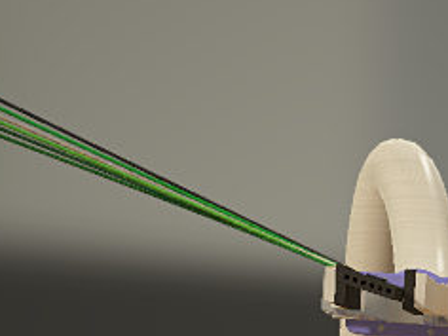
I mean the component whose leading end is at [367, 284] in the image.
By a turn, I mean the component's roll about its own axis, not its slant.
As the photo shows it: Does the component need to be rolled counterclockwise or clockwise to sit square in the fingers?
counterclockwise
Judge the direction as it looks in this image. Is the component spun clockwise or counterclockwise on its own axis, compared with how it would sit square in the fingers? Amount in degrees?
clockwise, 14.1°
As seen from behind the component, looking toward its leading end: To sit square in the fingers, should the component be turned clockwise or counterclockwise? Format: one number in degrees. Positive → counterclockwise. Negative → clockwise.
-14.1
